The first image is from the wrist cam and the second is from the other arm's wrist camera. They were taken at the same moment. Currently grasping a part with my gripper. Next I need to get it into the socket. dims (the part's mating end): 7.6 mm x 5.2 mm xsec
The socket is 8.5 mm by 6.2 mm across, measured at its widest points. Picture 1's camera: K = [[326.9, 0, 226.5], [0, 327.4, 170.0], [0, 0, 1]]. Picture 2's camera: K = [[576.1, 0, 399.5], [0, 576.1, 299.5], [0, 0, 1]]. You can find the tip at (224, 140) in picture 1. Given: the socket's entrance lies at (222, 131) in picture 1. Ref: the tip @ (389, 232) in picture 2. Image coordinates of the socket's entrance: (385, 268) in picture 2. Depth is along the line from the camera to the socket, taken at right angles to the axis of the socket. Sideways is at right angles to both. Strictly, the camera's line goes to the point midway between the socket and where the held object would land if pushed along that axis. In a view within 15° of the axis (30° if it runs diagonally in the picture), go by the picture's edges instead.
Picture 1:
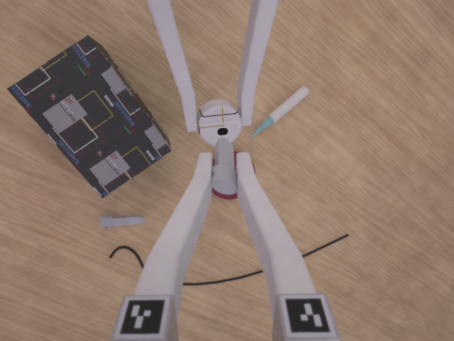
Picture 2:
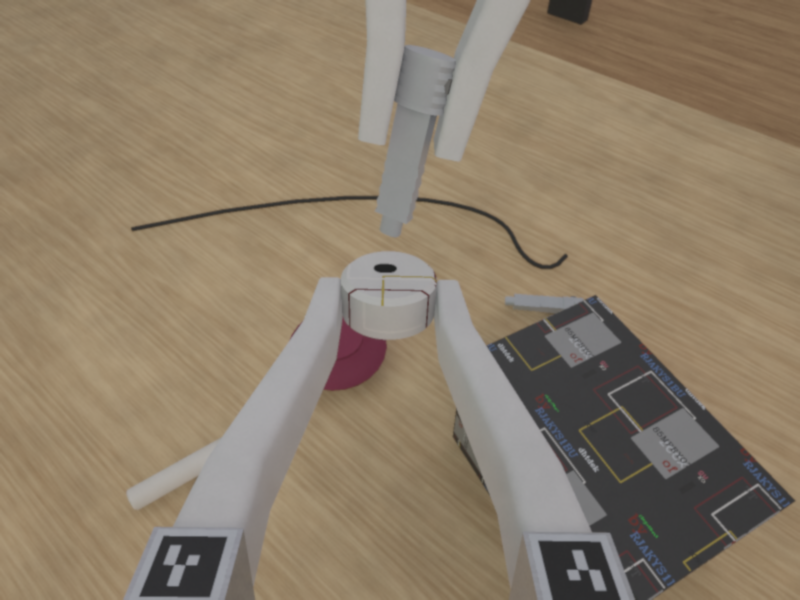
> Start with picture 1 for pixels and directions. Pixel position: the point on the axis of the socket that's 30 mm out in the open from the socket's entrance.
(230, 149)
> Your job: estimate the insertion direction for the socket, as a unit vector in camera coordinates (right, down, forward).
[-0.19, -0.50, 0.84]
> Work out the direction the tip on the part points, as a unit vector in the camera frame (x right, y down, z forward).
[-0.01, -0.52, 0.85]
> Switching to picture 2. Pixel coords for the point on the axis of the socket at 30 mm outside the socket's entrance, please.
(386, 190)
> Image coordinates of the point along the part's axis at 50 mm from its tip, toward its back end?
(423, 84)
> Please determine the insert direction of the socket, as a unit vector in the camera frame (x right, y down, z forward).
[-0.03, 0.81, 0.58]
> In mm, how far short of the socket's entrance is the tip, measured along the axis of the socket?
14.0 mm
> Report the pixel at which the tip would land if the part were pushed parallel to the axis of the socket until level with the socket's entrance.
(389, 266)
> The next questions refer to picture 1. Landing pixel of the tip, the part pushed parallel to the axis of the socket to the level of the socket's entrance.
(221, 133)
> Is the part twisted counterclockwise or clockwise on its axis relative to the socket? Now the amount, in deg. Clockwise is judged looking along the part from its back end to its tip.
Clockwise, 25 deg
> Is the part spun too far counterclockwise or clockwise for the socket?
Clockwise
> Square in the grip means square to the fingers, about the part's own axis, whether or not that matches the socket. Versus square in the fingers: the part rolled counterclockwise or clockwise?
Clockwise
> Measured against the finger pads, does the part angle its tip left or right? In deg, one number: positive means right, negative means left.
0
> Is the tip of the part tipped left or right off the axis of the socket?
Right
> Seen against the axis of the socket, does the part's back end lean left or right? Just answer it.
Left
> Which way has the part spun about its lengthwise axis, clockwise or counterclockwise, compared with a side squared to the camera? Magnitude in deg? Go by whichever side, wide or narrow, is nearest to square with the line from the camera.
Clockwise, 23 deg
